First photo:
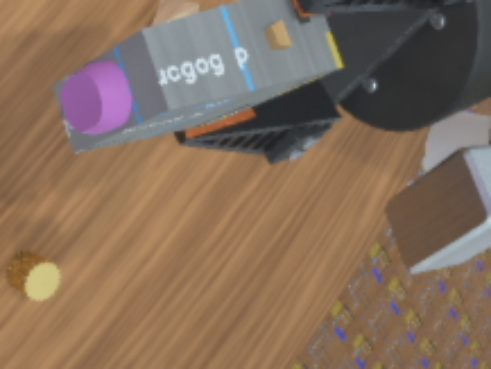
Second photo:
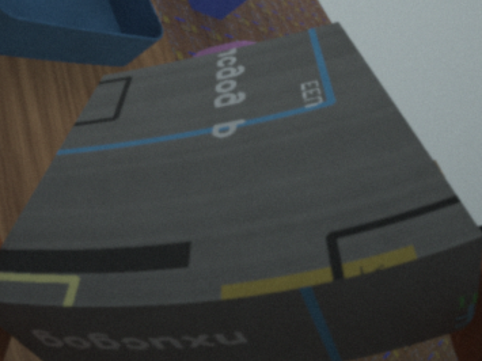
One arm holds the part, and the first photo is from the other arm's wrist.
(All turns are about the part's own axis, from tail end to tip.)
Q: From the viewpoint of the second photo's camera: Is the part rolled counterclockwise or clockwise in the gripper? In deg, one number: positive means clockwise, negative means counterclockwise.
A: -16

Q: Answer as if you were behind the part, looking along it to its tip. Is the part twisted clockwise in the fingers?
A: No

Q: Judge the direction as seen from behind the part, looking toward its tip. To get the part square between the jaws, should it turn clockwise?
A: Yes

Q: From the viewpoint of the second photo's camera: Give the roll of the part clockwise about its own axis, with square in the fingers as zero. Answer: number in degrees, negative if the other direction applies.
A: -16
